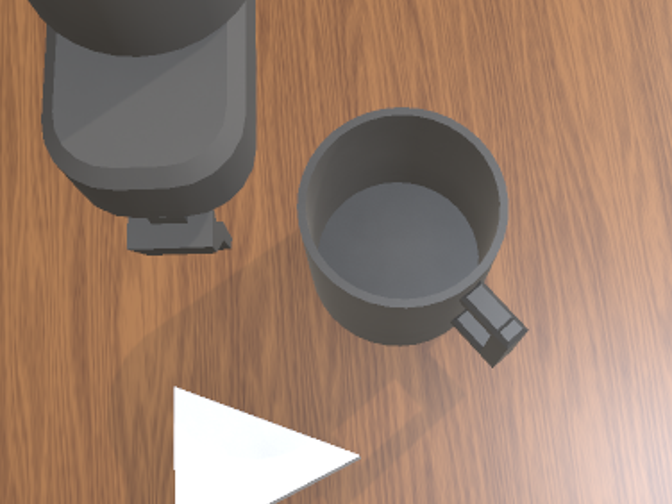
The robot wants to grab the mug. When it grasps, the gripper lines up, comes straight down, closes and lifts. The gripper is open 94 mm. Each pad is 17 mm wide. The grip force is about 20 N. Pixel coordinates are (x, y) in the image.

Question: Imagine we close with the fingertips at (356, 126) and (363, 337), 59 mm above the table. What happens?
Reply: It's held firmly, and lifts cleanly.
